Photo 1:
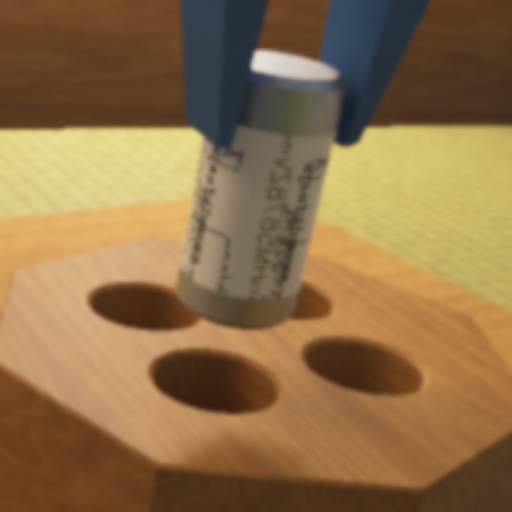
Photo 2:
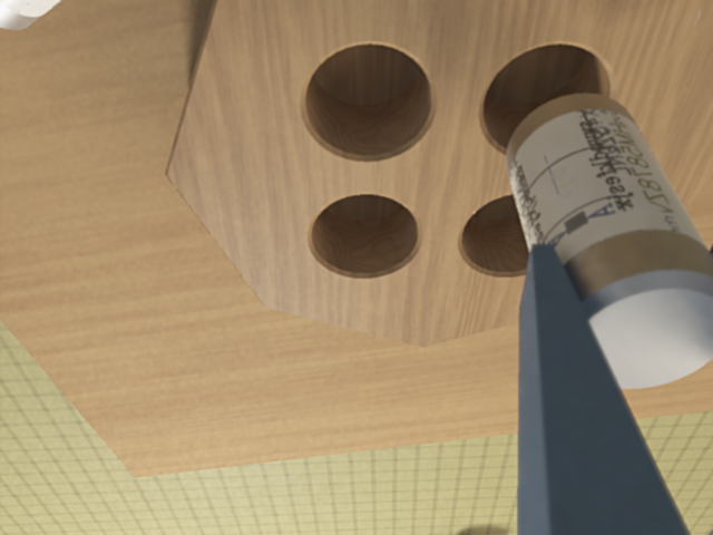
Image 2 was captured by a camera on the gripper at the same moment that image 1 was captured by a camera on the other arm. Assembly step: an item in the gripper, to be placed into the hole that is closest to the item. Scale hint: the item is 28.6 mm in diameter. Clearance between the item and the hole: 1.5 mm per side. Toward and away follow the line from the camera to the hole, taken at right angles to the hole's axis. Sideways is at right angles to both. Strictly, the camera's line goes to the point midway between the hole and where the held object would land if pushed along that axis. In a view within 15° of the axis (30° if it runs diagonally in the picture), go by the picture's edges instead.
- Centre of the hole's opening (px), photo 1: (215, 379)
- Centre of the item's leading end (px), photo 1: (233, 306)
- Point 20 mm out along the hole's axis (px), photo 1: (227, 305)
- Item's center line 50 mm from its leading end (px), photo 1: (275, 99)
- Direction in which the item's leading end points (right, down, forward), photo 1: [-0.15, 0.90, 0.41]
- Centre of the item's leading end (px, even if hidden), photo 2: (568, 146)
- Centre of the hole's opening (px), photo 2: (547, 105)
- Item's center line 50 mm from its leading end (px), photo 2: (635, 307)
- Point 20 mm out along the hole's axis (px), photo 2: (566, 152)
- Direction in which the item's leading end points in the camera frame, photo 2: [0.00, -0.68, 0.73]
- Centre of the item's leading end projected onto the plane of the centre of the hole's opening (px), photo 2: (548, 97)
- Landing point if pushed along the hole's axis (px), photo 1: (220, 383)
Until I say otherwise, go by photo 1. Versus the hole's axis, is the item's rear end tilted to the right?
Yes
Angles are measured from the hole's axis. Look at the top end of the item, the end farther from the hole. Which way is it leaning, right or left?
Right
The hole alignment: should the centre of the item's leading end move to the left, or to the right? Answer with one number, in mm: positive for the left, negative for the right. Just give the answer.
1.4
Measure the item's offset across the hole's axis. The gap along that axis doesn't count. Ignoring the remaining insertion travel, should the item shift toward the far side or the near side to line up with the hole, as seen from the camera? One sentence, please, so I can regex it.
It should shift toward the far side.
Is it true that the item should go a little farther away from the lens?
Yes
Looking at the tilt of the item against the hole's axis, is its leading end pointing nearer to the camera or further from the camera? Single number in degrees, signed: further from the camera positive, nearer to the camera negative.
1.0
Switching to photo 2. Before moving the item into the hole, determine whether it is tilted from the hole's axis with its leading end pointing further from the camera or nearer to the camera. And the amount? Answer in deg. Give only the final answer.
Further, 2.4 deg
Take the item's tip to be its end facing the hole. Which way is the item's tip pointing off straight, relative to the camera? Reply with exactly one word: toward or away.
away
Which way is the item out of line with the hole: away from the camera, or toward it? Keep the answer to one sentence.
It is out of line toward the camera.
